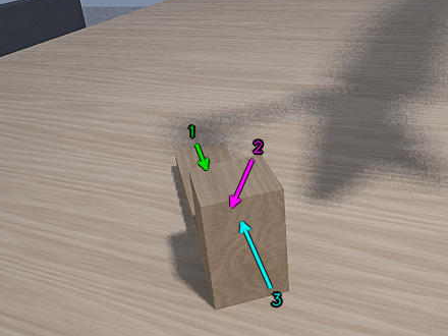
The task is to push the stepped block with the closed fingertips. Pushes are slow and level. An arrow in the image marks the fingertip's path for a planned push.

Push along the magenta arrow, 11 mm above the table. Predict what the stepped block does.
It slides, and turns counterclockwise by about 15° (seen from above).
